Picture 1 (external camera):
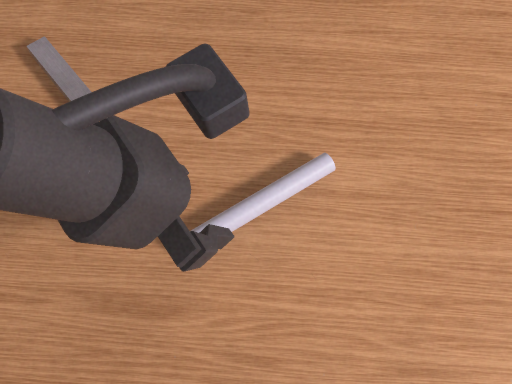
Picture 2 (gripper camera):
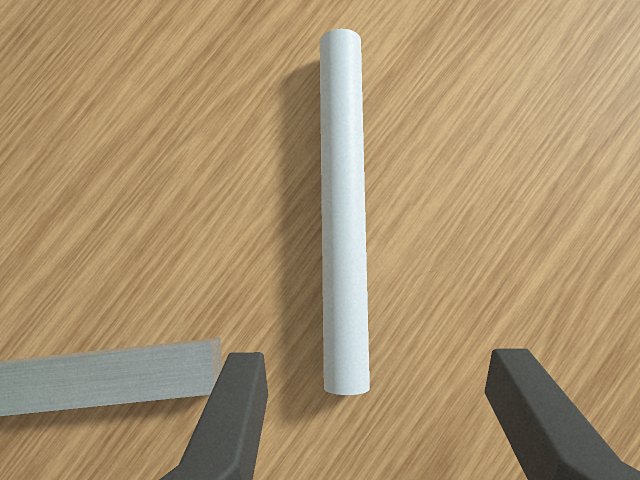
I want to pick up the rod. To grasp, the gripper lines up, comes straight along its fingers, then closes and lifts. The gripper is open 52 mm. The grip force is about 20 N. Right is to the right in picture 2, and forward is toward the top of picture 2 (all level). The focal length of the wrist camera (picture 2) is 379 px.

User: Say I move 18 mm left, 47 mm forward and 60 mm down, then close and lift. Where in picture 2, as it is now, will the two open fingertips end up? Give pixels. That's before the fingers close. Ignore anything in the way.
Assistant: (248, 219) and (375, 216)

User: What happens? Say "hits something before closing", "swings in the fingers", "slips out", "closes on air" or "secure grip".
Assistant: secure grip
